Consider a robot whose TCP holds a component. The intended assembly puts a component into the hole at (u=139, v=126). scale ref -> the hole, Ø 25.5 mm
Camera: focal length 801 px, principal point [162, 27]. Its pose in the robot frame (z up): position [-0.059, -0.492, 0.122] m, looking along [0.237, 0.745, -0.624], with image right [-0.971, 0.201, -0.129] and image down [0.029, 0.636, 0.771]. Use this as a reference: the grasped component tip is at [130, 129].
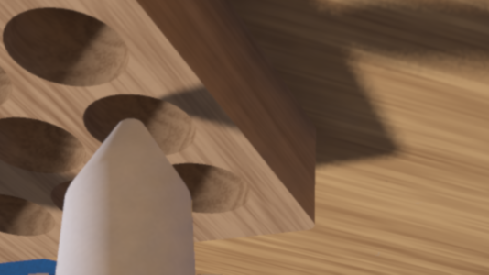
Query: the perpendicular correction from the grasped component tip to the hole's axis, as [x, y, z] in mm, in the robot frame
[2.2, 11.9, 0.0]
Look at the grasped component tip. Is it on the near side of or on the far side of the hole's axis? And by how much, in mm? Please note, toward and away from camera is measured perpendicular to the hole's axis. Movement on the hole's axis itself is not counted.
12.0 mm to the near side
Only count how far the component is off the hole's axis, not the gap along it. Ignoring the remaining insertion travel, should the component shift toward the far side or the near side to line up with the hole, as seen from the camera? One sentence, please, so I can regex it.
It should shift toward the far side.
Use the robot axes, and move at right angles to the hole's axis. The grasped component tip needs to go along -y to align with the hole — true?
no
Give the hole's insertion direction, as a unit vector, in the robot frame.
[0.00, 0.00, -1.00]
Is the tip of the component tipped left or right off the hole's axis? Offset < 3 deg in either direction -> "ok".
left
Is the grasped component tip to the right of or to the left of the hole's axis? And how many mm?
1.7 mm left
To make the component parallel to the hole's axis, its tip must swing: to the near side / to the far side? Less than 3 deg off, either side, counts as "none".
near side
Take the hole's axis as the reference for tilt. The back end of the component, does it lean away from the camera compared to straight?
No
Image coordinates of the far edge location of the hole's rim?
[134, 154]
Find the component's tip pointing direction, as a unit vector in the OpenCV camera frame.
[-0.01, -0.56, 0.83]
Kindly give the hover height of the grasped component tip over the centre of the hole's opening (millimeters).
8.2
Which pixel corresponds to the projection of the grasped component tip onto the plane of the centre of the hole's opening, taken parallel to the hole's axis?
[136, 96]
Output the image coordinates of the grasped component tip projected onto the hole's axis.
[133, 159]
